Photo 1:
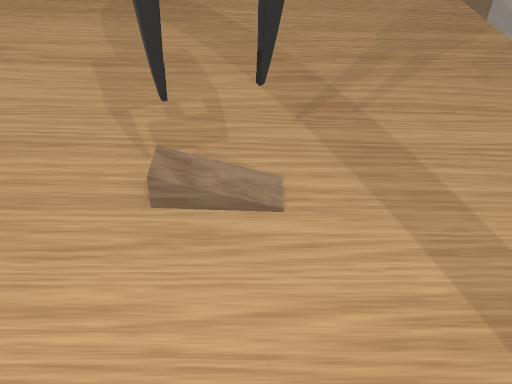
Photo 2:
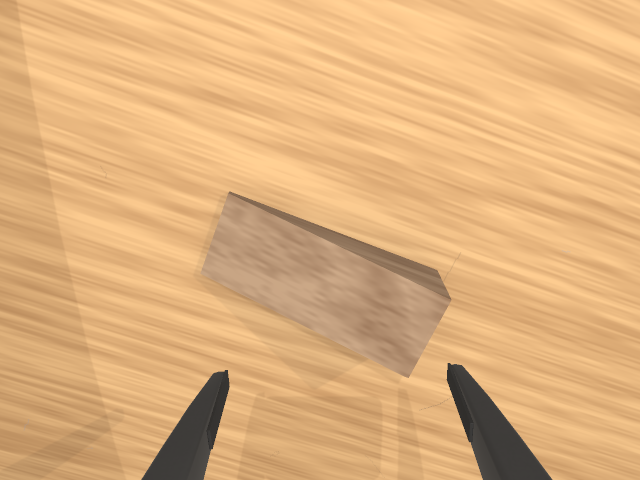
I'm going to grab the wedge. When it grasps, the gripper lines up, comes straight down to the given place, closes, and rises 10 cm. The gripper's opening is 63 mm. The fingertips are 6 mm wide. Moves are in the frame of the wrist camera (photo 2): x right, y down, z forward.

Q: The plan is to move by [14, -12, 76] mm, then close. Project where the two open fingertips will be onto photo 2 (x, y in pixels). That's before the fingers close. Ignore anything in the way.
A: [290, 303] and [435, 298]

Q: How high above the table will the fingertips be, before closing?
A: 19 mm

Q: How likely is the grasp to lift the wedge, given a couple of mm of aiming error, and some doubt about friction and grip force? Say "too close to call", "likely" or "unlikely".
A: unlikely
